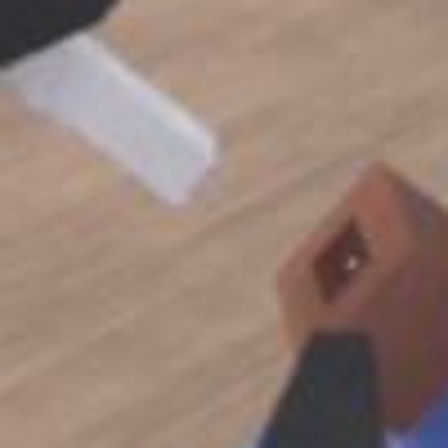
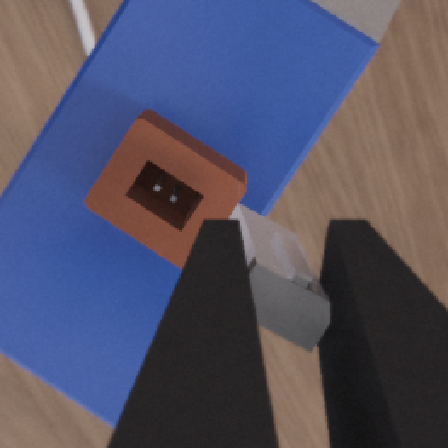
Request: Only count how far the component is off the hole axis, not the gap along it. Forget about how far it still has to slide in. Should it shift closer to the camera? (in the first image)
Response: Yes
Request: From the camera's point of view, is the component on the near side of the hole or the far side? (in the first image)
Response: The far side.
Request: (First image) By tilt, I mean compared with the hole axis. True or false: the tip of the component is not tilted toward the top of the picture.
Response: True
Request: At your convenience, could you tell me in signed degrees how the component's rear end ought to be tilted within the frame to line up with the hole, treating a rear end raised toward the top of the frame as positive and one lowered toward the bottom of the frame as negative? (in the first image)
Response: -2°
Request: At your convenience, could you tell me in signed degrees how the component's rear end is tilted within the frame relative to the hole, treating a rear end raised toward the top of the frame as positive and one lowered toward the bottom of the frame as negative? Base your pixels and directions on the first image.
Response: +2°
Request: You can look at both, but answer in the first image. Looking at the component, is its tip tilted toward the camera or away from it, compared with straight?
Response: toward
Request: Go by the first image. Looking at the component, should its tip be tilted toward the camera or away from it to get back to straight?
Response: away
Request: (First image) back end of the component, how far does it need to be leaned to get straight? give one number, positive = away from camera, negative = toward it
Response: -8°
